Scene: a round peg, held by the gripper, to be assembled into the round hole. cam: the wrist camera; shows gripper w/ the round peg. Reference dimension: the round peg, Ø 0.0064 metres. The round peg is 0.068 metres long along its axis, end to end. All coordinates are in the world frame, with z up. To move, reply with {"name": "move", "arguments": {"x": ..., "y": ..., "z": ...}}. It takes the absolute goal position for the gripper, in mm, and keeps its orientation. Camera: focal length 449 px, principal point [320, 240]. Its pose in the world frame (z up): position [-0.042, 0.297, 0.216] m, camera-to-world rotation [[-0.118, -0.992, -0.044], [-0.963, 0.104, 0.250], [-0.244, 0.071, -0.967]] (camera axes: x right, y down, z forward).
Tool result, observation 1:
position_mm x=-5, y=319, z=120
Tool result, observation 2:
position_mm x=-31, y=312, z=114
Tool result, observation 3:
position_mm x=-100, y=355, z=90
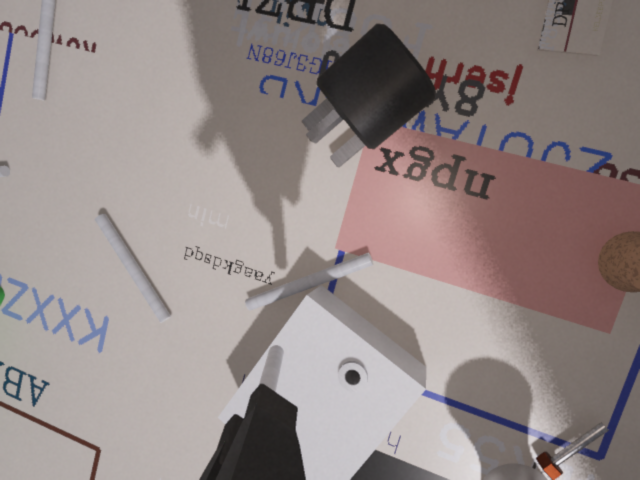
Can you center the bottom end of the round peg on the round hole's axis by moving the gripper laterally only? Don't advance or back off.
{"name": "move", "arguments": {"x": -117, "y": 327, "z": 90}}

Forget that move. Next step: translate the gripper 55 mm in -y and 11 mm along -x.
{"name": "move", "arguments": {"x": -111, "y": 300, "z": 90}}
